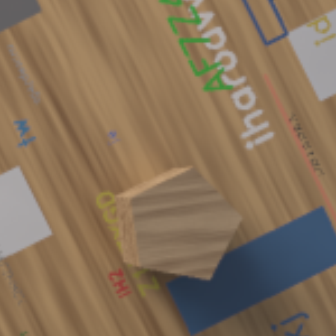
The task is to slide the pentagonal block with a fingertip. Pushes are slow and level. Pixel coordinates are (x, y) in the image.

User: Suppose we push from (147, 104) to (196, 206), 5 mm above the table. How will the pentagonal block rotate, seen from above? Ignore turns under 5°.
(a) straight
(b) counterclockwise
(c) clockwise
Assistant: c

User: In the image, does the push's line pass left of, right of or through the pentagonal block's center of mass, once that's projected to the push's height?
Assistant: Right of it

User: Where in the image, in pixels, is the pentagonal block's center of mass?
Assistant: (172, 224)

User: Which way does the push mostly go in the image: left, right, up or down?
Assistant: down
